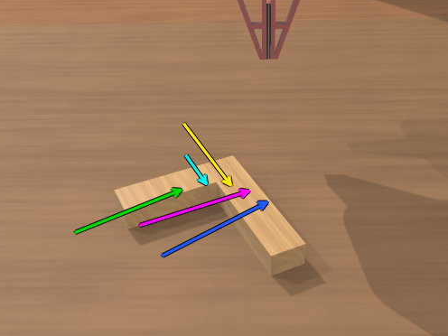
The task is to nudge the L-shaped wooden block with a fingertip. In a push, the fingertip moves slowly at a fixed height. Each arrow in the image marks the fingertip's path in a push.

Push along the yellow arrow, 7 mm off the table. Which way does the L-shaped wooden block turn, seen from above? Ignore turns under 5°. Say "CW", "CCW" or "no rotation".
CW
